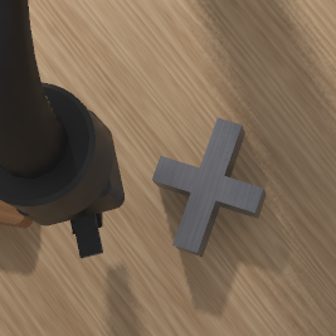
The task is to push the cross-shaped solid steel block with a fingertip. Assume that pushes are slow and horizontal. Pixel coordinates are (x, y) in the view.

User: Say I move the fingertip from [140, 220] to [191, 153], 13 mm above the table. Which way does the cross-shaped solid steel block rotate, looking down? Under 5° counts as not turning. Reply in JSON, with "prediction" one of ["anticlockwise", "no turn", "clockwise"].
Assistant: {"prediction": "clockwise"}
